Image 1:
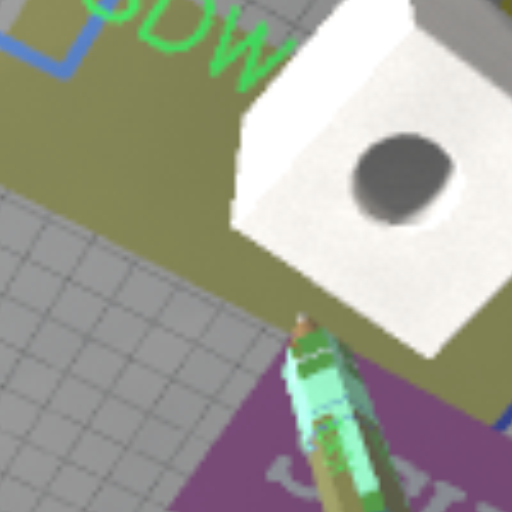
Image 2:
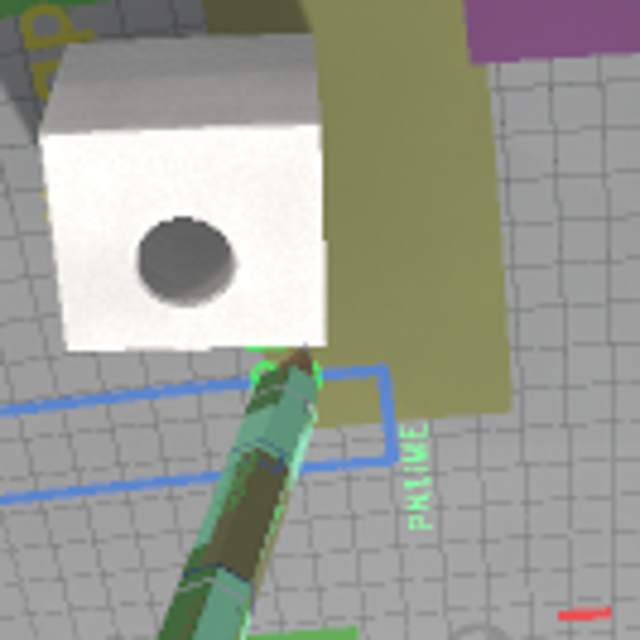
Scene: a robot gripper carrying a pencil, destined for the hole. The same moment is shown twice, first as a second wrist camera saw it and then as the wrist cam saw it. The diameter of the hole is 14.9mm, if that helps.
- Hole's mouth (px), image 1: (406, 183)
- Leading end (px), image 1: (302, 317)
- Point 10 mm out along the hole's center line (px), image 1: (408, 214)
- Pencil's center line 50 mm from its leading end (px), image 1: (360, 491)
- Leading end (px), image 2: (305, 347)
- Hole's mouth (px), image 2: (184, 261)
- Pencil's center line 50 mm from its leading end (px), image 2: (238, 534)
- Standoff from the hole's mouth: 19.5 mm
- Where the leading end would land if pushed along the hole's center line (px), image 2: (303, 285)
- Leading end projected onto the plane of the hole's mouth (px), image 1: (304, 252)

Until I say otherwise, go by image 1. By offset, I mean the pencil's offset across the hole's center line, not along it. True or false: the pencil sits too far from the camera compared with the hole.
True

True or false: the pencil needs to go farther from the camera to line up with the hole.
False

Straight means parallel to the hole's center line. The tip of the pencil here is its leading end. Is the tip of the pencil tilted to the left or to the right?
The tip is tilted to the left.

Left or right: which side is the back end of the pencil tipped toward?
Right

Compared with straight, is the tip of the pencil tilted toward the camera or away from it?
The tip is tilted 6° away from the camera.

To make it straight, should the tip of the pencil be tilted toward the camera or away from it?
The tip should be tilted 6° toward the camera.

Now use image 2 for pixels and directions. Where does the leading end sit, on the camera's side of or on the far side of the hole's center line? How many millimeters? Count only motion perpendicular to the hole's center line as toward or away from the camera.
Far side, 3.2 mm
